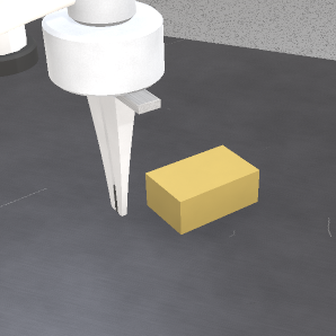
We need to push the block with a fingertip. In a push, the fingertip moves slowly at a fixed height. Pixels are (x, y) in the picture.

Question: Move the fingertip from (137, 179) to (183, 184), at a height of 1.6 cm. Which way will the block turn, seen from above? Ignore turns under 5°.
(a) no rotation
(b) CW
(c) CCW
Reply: c
